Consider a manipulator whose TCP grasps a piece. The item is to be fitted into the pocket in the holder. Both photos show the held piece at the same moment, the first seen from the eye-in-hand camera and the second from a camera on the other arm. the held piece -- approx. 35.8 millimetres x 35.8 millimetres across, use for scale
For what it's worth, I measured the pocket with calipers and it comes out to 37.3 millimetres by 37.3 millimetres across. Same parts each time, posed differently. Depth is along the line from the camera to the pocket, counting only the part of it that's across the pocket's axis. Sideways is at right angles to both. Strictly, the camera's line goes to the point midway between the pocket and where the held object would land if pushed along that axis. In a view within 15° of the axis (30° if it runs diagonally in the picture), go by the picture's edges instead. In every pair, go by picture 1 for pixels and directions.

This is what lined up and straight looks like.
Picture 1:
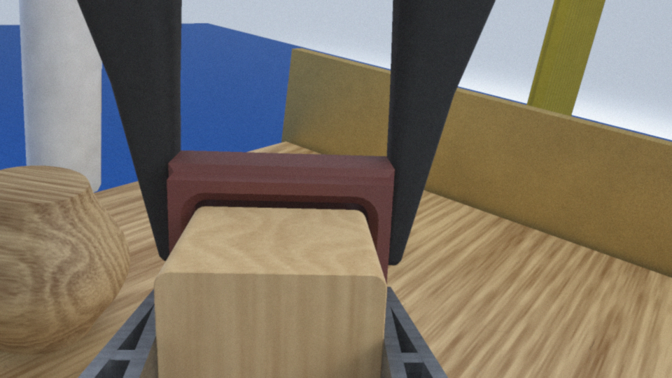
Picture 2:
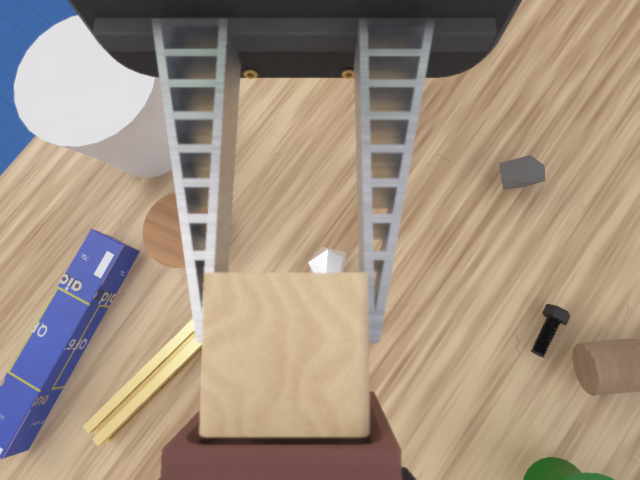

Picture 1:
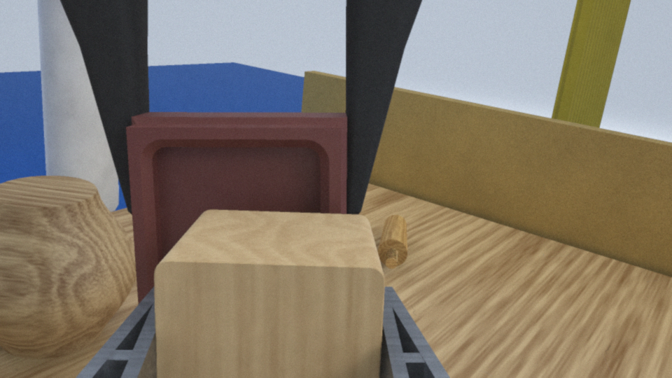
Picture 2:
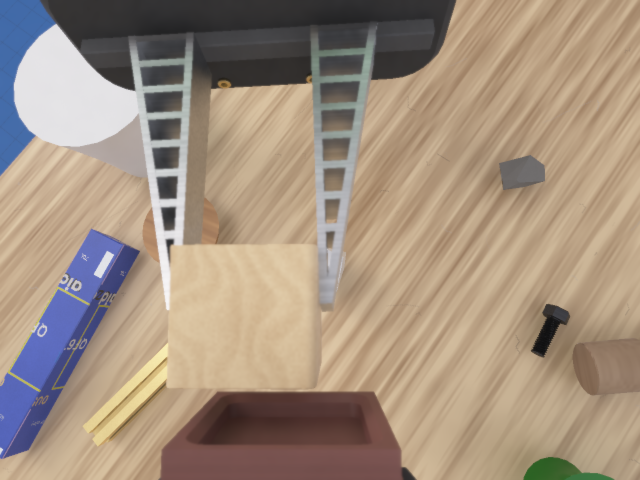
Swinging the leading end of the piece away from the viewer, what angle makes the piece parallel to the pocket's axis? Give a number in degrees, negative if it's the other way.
-0.5
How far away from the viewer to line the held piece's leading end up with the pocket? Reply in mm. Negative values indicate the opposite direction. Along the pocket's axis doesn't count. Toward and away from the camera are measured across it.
-7.2
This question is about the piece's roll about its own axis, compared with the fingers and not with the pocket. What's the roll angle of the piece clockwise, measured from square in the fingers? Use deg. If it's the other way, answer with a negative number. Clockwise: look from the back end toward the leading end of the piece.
0.1
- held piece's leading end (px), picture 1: x=283, y=292
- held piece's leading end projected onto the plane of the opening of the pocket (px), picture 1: x=286, y=280
